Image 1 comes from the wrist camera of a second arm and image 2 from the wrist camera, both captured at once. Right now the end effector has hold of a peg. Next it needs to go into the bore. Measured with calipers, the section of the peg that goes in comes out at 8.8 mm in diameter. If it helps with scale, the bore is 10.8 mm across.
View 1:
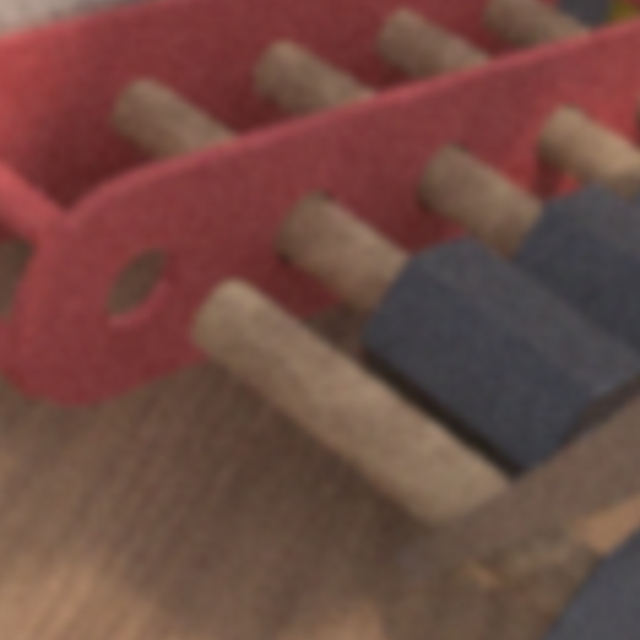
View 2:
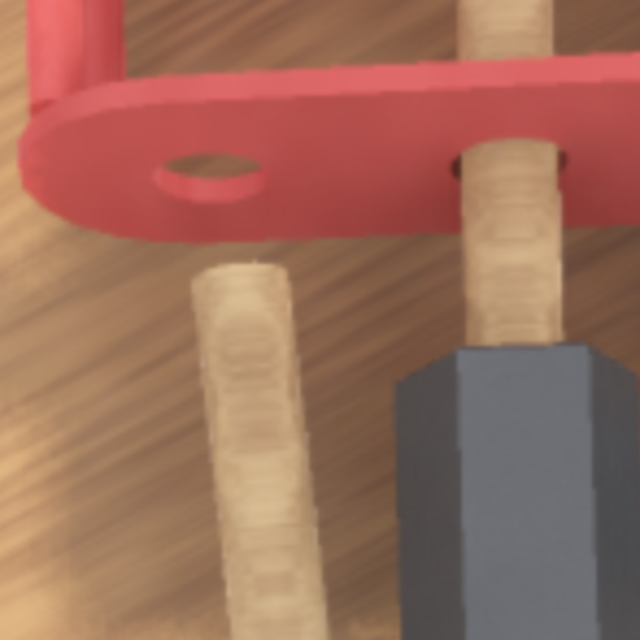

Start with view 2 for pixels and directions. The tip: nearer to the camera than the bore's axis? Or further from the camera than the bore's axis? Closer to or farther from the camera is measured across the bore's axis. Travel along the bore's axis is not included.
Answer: nearer
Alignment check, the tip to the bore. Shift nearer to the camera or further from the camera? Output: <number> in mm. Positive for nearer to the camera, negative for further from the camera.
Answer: -2.2
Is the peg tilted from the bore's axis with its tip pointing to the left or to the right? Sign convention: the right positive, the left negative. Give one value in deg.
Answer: -5
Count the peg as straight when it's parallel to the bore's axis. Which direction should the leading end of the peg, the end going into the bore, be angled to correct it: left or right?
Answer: right
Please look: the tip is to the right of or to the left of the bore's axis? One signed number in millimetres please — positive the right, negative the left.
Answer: 2.3
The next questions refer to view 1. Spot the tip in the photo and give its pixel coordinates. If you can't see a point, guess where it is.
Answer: (219, 314)
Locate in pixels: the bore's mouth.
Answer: (142, 287)
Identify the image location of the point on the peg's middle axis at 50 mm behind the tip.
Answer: (564, 579)
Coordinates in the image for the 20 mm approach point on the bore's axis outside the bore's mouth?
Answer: (257, 380)
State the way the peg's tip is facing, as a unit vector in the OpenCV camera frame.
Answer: [-0.65, -0.58, 0.50]
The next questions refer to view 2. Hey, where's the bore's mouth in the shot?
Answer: (212, 178)
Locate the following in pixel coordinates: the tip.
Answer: (239, 278)
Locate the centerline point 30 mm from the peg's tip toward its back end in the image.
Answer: (276, 603)
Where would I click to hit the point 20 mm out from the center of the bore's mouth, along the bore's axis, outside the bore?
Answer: (216, 389)
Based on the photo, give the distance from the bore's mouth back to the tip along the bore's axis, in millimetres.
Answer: 10.4 mm
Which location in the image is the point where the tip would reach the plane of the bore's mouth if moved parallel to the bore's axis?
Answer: (237, 168)
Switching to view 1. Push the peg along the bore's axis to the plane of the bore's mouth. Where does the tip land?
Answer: (161, 268)
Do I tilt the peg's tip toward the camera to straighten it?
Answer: No.
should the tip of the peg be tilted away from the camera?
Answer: yes
